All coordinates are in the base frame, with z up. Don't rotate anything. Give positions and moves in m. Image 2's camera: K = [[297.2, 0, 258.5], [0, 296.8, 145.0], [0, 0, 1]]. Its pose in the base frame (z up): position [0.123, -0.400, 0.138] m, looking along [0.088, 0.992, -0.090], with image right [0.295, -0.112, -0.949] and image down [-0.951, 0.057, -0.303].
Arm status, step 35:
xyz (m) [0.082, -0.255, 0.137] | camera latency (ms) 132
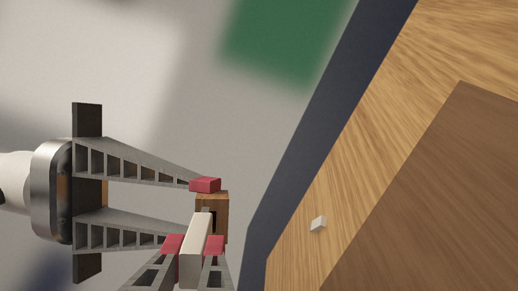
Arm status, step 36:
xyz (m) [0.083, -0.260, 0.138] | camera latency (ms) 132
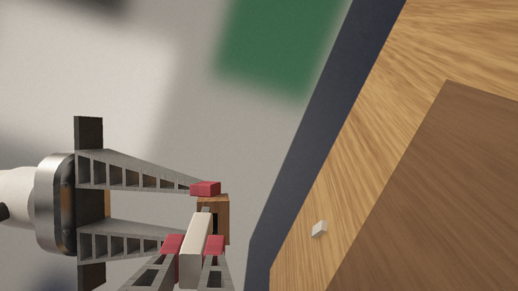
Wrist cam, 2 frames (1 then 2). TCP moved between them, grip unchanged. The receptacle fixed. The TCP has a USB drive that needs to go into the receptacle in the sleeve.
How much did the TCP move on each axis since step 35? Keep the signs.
[0.001, -0.005, 0.001]
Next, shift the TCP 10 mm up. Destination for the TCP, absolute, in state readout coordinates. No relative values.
[0.083, -0.260, 0.148]
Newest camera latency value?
132 ms
